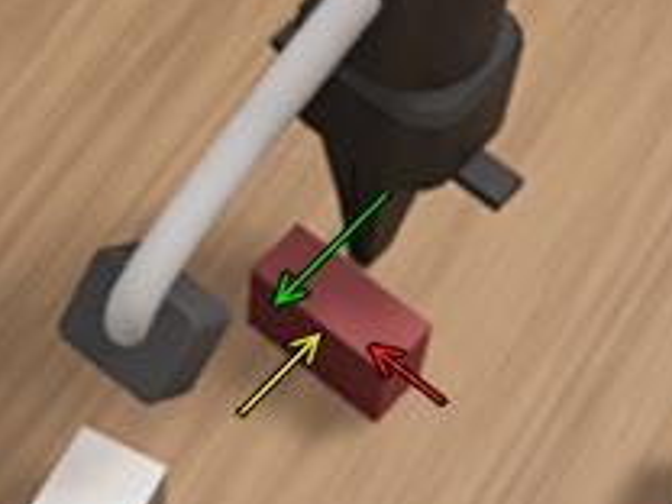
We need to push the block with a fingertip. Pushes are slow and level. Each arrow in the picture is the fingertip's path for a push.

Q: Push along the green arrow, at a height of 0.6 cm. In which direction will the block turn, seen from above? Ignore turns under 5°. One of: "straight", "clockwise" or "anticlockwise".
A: anticlockwise
